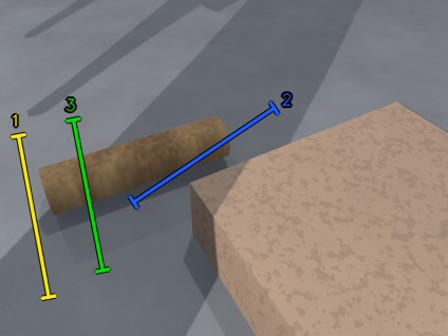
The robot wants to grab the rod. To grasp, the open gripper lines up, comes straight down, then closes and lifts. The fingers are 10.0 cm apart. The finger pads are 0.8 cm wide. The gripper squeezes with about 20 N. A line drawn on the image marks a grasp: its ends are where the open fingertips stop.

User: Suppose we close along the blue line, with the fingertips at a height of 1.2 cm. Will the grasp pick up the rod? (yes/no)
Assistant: no
